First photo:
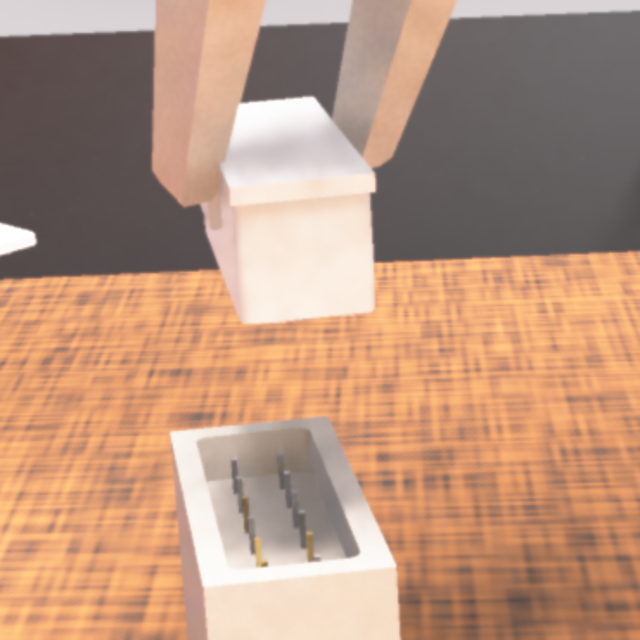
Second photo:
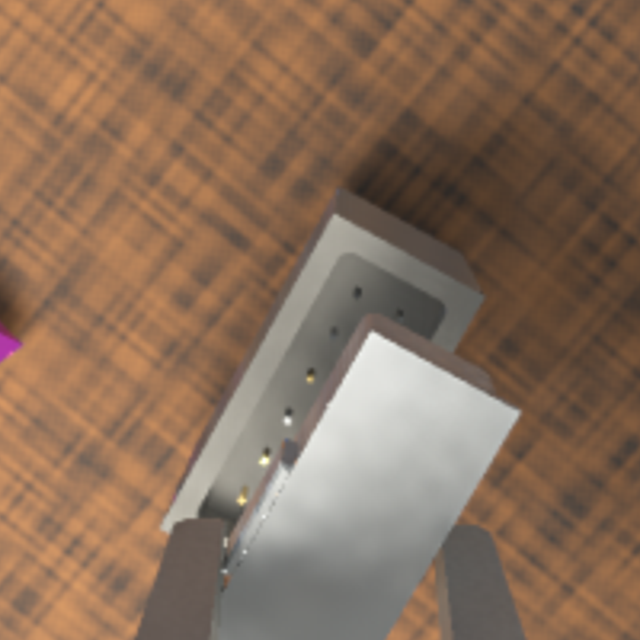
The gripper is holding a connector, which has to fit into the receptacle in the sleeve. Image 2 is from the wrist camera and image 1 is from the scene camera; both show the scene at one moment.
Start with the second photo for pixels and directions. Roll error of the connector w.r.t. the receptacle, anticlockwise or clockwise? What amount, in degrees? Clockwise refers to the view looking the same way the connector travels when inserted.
0 deg
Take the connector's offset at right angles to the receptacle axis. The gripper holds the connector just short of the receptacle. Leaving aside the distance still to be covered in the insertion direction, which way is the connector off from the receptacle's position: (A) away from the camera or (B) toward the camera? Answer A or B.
A
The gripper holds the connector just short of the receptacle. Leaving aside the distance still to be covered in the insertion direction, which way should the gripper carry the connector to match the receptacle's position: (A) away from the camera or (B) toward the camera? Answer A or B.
B
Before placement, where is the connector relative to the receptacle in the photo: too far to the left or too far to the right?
It's too far to the right.
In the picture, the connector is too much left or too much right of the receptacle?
Too much right
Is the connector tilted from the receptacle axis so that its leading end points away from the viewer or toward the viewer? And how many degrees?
0 deg
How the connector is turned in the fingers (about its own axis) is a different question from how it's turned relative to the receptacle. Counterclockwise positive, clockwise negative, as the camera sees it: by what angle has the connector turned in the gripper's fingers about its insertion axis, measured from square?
-27°
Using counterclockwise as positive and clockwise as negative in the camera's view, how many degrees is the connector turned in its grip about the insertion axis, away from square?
-27°
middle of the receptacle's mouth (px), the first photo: (272, 492)
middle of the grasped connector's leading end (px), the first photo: (284, 268)
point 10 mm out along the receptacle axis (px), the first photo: (266, 414)
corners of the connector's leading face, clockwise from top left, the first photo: (204, 230), (319, 218), (378, 313), (241, 327)
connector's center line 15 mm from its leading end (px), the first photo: (275, 141)
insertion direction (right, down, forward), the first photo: [0.08, 0.96, 0.27]
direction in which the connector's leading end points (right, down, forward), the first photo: [0.08, 0.96, 0.27]
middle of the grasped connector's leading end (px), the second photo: (337, 505)
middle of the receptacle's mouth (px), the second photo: (319, 414)
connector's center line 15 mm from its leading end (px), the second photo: (334, 561)
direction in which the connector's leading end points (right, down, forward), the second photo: [0.04, -0.15, 0.99]
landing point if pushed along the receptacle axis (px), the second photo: (340, 429)
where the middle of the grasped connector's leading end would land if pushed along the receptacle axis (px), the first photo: (298, 490)
